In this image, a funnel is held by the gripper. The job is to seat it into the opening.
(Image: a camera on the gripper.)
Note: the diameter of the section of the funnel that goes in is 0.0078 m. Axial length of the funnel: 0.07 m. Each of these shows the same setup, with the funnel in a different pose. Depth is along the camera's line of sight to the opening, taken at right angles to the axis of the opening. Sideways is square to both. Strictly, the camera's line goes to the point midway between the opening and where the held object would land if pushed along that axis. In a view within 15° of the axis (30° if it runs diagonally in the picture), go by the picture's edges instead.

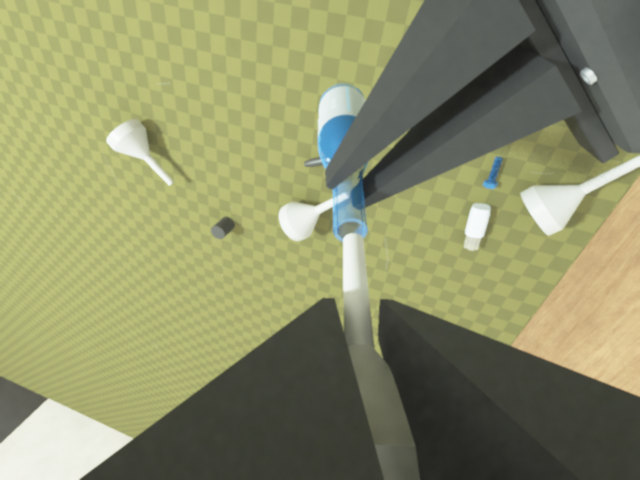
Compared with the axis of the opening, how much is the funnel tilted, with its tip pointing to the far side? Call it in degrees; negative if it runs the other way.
-5
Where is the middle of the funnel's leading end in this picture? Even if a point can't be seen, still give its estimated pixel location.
[353, 239]
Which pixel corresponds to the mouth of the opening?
[350, 231]
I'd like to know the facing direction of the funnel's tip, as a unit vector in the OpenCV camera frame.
[0.02, -0.79, 0.61]

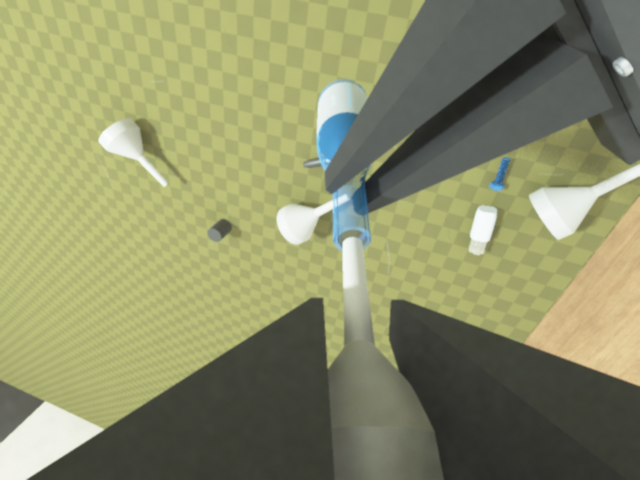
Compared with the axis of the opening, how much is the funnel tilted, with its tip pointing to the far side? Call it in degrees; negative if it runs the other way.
0
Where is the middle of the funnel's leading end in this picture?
[352, 243]
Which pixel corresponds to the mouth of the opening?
[352, 240]
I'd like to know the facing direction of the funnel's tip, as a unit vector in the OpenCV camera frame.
[0.02, -0.73, 0.68]

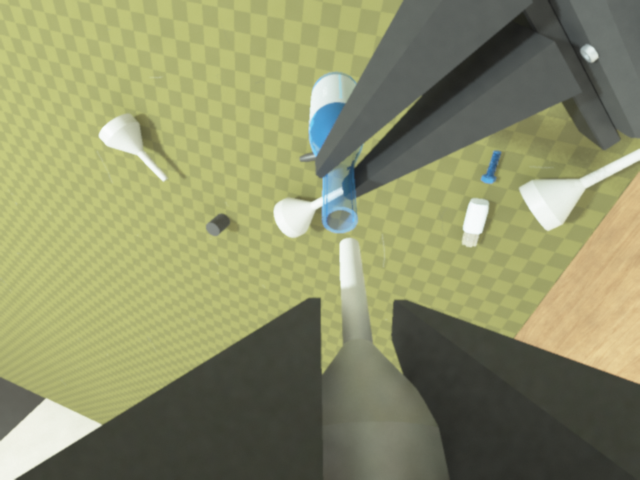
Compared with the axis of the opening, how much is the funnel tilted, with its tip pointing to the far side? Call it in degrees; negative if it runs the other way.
1
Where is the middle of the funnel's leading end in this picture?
[349, 245]
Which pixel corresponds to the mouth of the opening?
[339, 220]
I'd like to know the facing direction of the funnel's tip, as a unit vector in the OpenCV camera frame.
[0.01, -0.72, 0.70]

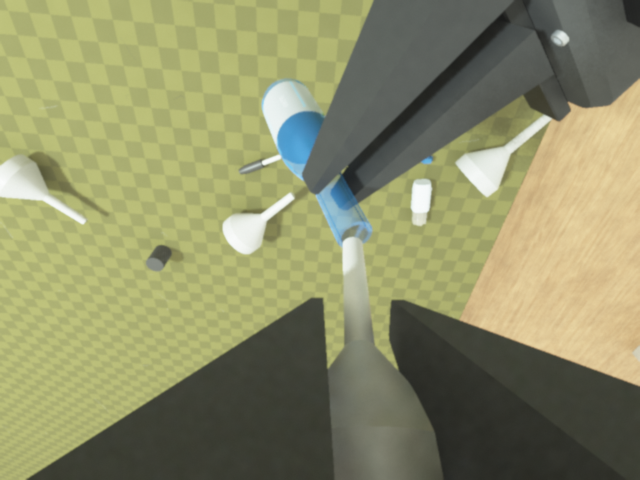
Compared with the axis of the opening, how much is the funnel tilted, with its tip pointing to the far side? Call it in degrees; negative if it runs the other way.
7
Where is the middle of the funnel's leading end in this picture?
[352, 243]
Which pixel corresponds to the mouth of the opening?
[354, 235]
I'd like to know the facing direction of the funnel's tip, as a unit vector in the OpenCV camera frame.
[0.02, -0.73, 0.68]

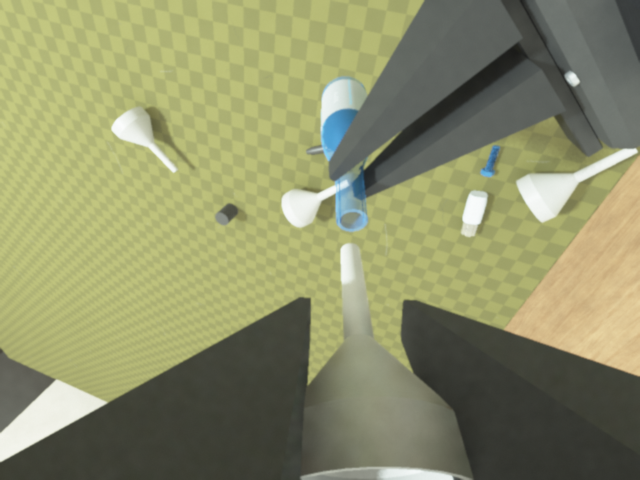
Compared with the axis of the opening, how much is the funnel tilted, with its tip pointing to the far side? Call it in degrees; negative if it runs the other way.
10
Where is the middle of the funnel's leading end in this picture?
[350, 250]
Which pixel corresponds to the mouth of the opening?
[352, 220]
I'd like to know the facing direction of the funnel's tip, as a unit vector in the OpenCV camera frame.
[0.01, -0.64, 0.77]

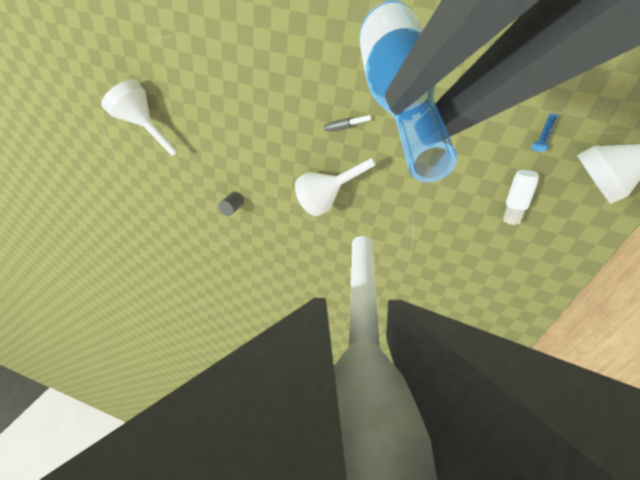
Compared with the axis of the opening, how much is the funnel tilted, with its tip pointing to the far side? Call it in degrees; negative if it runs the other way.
1
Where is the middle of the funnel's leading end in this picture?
[362, 243]
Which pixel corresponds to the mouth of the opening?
[432, 163]
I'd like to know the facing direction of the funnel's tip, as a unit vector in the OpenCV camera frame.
[0.08, -0.75, 0.66]
